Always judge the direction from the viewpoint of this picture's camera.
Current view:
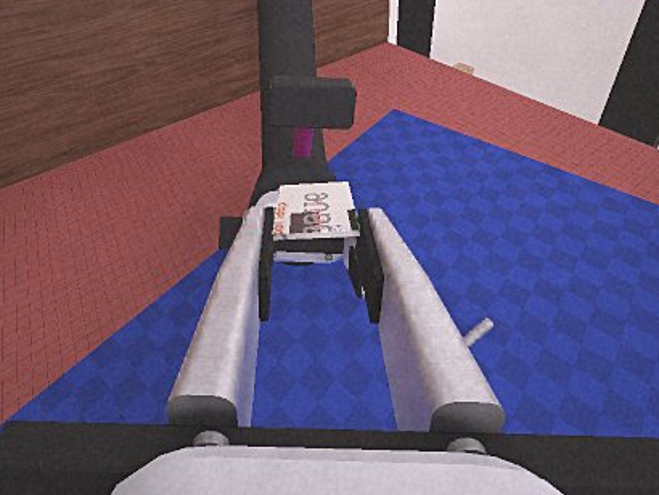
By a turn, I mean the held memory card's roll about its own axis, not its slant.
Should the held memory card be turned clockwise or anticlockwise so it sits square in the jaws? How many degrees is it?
5° clockwise
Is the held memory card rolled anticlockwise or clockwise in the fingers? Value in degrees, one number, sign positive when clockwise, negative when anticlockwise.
-5
